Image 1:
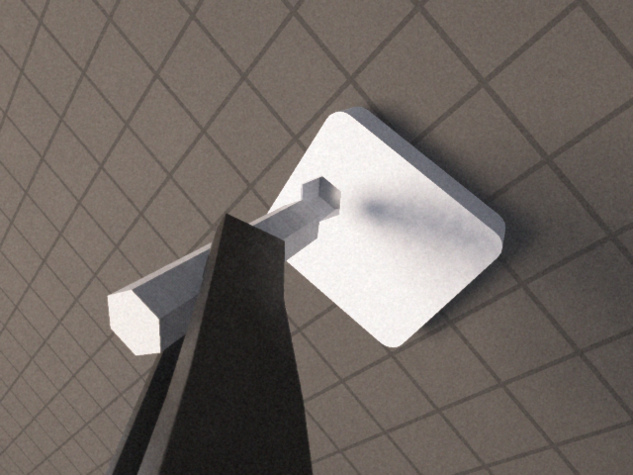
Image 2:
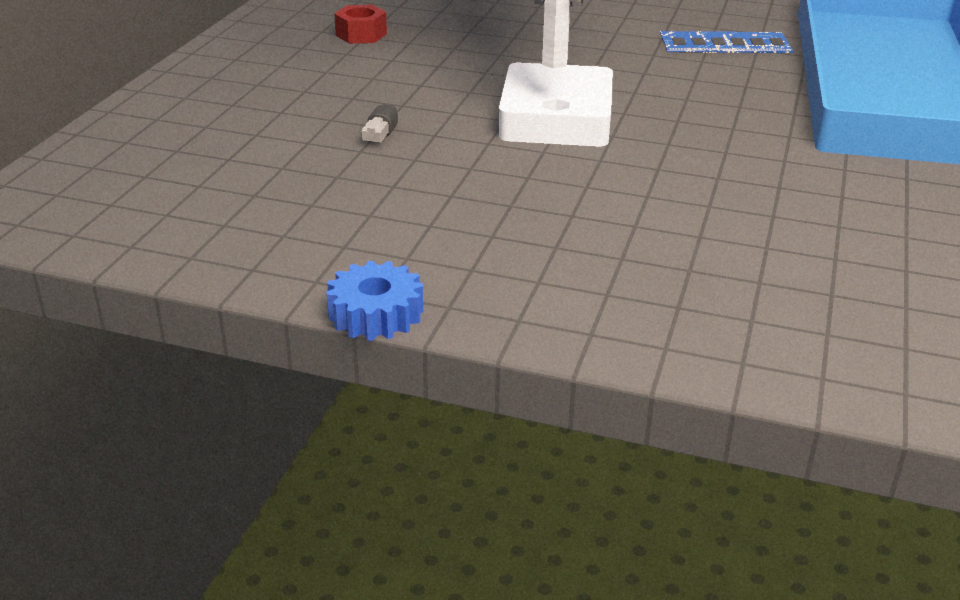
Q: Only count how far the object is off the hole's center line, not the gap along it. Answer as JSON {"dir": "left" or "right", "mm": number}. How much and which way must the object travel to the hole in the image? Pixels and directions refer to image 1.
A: {"dir": "left", "mm": 3.6}
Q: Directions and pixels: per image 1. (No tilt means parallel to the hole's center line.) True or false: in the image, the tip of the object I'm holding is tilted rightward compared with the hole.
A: True
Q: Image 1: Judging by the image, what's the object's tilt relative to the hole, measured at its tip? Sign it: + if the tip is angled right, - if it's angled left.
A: 2°
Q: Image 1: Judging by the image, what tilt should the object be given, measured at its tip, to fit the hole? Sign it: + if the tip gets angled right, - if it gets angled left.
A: -2°
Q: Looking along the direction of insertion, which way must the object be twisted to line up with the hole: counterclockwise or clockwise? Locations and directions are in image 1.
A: counterclockwise
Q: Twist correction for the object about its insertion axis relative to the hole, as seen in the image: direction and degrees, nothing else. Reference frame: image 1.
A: counterclockwise 3°
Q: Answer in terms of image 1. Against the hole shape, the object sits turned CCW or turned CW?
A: CW
